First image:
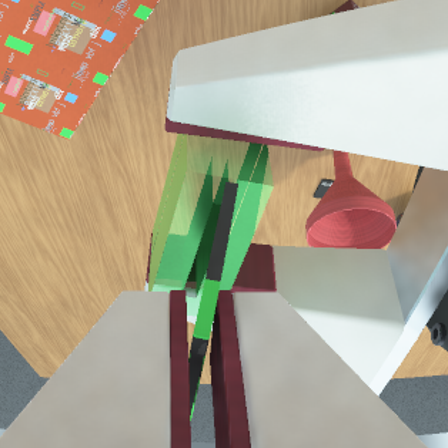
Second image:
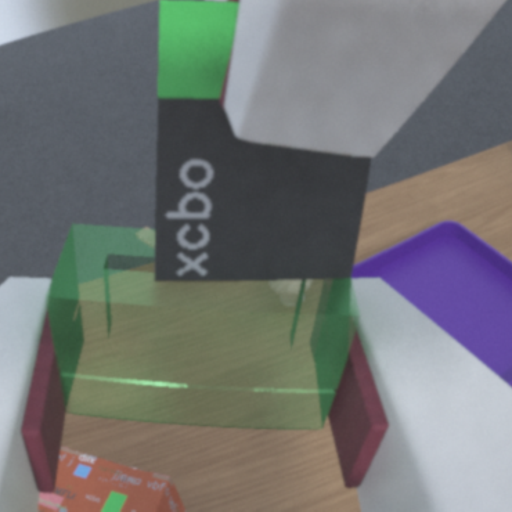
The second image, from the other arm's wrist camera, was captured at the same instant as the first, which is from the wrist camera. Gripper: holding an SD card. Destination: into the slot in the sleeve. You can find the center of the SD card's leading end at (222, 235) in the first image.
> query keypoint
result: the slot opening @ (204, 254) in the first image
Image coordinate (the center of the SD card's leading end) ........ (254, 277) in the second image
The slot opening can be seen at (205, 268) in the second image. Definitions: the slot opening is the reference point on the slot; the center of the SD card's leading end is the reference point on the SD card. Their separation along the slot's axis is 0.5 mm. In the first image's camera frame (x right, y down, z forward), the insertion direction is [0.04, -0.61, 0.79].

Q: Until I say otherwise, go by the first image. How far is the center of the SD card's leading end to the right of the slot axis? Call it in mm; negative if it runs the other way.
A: 3.3
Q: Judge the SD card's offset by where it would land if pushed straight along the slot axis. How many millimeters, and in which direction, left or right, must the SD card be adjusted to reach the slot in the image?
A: 3.3 mm, left
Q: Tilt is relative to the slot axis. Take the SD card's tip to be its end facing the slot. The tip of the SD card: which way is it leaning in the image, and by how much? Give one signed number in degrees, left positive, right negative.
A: -9°
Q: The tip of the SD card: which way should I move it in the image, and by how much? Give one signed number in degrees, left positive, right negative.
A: 9°
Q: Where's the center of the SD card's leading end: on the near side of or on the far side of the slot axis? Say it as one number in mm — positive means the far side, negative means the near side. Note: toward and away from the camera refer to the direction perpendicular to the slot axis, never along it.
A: -5.3
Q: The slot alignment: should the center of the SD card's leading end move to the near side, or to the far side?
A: Far side
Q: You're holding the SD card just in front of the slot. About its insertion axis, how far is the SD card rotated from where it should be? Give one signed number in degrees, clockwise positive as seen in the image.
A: -7°
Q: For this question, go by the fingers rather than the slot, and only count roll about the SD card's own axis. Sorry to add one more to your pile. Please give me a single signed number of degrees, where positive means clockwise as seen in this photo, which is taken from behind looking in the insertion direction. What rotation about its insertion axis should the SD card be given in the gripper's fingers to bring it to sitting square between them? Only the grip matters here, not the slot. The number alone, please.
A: -3
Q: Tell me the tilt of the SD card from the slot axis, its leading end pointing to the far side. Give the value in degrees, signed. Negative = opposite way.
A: 2
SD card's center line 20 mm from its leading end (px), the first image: (204, 323)
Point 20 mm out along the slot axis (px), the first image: (204, 344)
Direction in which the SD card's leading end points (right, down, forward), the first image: [0.20, -0.57, 0.80]
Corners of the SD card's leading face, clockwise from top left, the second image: (154, 273), (345, 270), (350, 279), (154, 282)
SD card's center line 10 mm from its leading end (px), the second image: (262, 201)
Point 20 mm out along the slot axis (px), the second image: (214, 120)
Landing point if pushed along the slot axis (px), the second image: (253, 280)
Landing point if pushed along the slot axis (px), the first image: (222, 233)
